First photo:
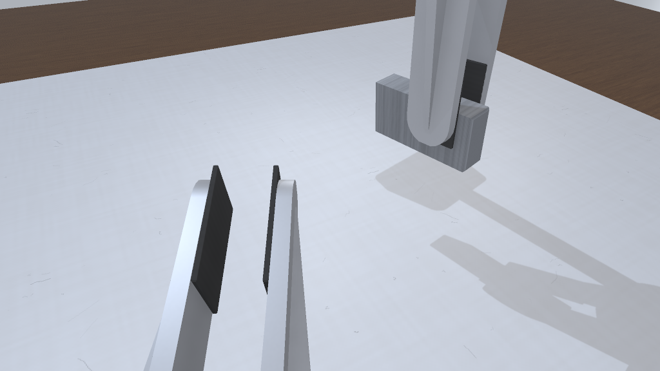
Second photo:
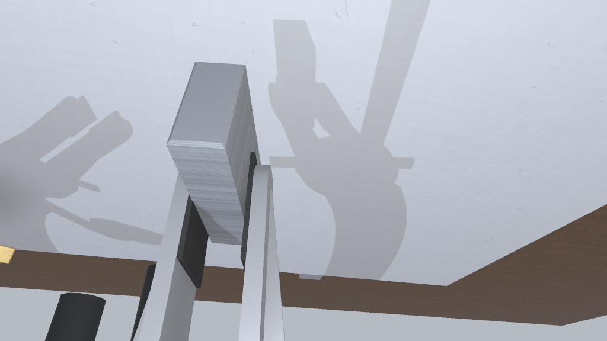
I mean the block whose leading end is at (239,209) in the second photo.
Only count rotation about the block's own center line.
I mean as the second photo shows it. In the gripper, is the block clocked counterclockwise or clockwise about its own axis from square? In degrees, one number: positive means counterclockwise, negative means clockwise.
-5
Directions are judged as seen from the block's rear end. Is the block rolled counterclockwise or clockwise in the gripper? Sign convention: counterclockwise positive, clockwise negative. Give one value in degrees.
-5
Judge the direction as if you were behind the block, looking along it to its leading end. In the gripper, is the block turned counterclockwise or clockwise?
clockwise
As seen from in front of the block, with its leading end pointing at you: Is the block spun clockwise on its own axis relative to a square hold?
no
